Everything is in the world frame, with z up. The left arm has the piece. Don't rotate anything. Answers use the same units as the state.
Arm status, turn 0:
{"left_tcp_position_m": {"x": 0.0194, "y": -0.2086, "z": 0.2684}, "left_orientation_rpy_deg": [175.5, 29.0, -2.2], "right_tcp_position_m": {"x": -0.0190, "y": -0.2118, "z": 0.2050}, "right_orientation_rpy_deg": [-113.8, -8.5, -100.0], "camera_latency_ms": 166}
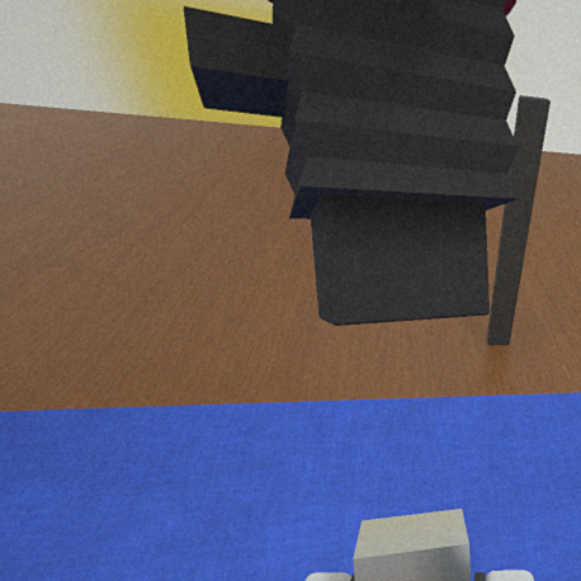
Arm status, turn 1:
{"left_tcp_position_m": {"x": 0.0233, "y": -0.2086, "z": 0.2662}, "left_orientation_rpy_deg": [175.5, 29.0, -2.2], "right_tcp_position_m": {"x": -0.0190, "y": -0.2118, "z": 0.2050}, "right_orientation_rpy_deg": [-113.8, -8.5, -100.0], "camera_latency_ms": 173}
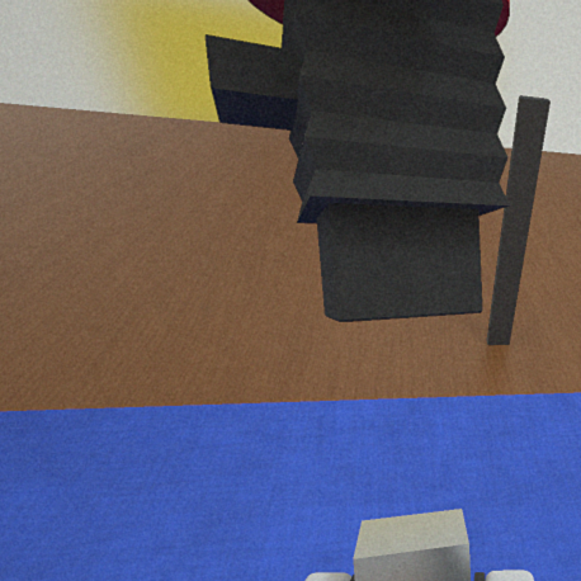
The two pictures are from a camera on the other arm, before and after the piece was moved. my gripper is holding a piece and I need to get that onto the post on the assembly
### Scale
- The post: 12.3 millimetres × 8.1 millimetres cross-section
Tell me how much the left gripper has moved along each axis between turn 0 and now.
{"x": 0.0039, "y": 0.0000, "z": -0.0022}
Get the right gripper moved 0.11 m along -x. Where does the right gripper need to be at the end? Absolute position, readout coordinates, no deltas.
{"x": -0.1290, "y": -0.2118, "z": 0.2050}
